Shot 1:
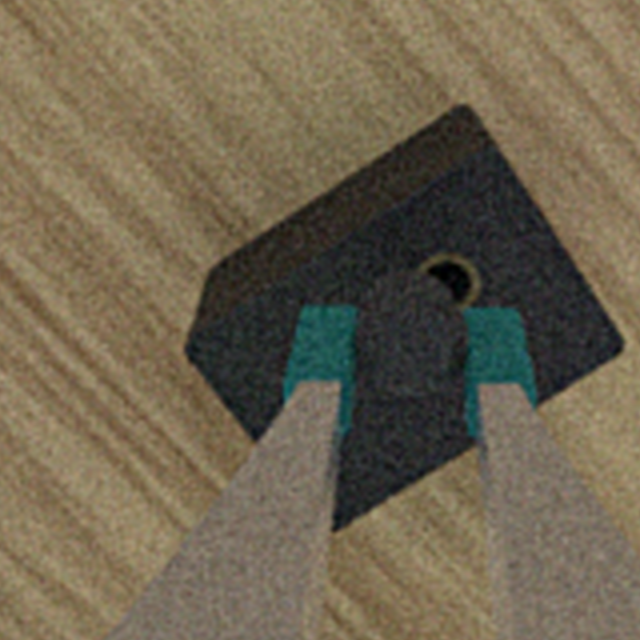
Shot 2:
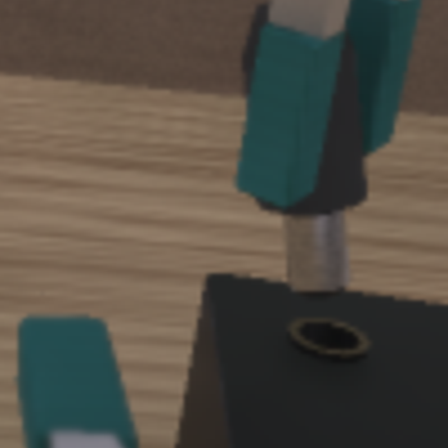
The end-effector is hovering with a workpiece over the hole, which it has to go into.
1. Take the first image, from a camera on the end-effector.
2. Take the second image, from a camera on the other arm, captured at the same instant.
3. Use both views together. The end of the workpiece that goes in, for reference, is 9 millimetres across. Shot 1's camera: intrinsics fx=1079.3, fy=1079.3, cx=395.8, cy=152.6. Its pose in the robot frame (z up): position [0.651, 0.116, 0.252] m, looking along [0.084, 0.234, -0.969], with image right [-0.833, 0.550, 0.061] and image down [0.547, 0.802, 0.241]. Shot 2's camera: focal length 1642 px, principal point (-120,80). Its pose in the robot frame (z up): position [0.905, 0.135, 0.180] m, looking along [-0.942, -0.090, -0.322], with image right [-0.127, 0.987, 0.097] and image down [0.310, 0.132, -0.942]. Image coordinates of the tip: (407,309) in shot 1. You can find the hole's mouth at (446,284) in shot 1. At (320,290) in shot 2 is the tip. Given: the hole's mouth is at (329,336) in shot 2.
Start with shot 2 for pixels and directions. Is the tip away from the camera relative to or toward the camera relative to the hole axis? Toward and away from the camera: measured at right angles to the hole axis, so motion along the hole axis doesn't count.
Toward

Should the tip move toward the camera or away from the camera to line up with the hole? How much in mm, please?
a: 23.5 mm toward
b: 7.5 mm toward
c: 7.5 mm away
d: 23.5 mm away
c

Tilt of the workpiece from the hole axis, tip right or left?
Right

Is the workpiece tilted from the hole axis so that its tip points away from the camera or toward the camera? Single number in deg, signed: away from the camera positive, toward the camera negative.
-3

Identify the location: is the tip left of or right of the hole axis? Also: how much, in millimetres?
Left, 2.5 mm

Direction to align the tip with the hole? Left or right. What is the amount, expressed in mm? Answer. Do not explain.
Right, 2.5 mm

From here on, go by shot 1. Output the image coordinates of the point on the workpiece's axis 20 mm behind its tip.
(409,324)

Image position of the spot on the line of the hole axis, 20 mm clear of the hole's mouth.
(459,328)

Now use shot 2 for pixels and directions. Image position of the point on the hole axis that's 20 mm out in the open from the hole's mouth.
(353,215)

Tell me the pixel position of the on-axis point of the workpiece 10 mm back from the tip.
(314,225)

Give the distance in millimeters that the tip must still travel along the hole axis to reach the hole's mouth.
10.3 mm

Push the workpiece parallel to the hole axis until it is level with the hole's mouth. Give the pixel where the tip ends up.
(307,353)

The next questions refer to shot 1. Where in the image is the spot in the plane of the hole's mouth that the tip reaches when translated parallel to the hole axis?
(403,287)

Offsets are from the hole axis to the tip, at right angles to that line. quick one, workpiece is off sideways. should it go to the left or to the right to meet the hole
to the right

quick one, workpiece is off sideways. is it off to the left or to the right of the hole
to the left
